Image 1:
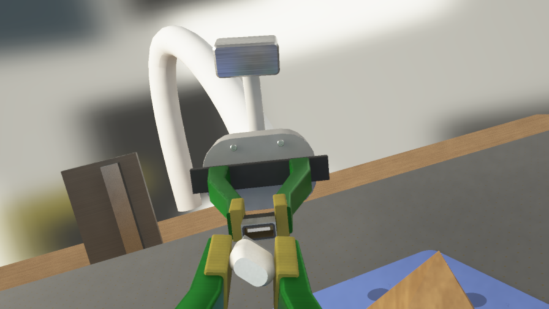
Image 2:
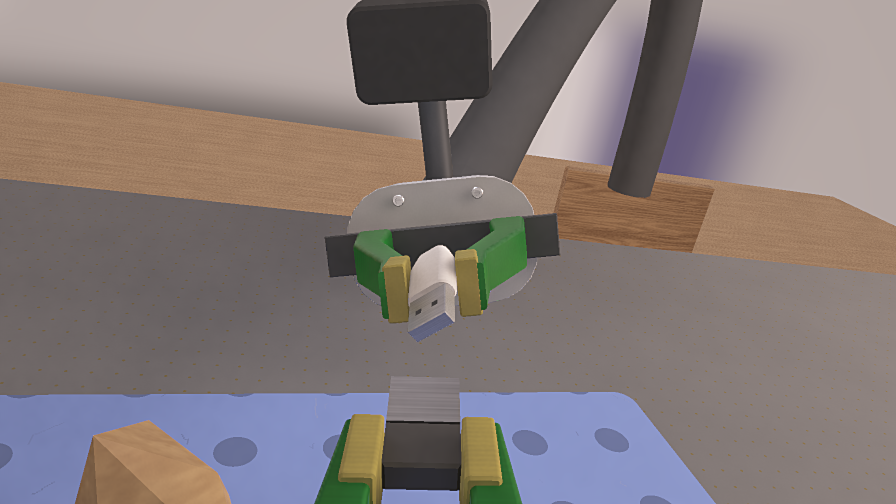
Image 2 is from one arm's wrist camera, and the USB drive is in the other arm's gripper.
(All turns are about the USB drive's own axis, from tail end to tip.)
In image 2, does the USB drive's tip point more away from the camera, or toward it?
toward

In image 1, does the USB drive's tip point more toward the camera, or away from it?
away

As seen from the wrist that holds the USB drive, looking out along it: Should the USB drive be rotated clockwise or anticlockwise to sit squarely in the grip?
anticlockwise

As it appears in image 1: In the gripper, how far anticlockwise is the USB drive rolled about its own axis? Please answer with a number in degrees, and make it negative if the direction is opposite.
-30

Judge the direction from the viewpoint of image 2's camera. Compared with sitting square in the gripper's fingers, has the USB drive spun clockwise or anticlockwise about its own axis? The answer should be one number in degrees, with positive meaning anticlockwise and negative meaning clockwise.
30

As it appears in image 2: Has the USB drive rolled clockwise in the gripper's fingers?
no
